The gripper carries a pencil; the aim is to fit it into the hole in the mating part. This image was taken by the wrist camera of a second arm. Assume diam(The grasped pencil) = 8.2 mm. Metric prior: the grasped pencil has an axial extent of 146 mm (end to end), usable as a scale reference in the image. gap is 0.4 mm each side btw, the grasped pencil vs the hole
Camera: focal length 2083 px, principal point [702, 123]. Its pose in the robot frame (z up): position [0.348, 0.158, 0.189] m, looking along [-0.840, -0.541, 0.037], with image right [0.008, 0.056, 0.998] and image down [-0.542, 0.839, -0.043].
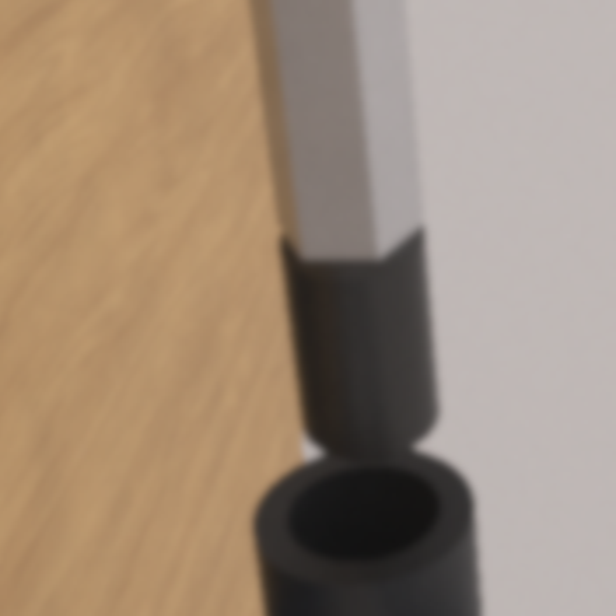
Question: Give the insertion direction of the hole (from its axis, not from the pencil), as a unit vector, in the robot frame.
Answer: [-0.87, 0.49, -0.02]
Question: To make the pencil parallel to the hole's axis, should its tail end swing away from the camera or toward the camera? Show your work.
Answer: If it were straight, the pencil would be seen about 54° from end-on
It's seen about 51° from end-on
Its tail end leans 54 - 51 = 3° toward the camera, so its leading end points away from the camera
Final answer: Away
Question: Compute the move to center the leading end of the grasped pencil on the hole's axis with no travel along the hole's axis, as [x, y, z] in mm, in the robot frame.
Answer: [1.9, 3.5, -0.3]
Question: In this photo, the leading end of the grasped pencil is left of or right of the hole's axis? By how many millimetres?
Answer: 0.9 mm right
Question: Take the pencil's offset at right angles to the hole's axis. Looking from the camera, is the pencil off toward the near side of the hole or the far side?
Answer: Far side
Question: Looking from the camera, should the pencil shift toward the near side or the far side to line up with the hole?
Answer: Near side
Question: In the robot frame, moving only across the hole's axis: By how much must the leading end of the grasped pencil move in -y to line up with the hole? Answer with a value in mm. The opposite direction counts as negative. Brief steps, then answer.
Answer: Move right ≈ -0.9 mm, along [-0.09, -0.12, 0.99]
Move away from the camera ≈ -3.9 mm, along [-0.48, -0.87, -0.15]
y: -0.9 × -0.12 + -3.9 × -0.87 = 3.5 mm
Final answer: -3.5
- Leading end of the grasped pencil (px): [372, 428]
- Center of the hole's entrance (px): [364, 512]
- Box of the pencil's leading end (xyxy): [319, 395, 424, 462]
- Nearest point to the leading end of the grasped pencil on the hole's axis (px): [360, 470]
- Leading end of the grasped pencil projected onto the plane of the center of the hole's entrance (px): [376, 469]
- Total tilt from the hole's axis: 3 degrees
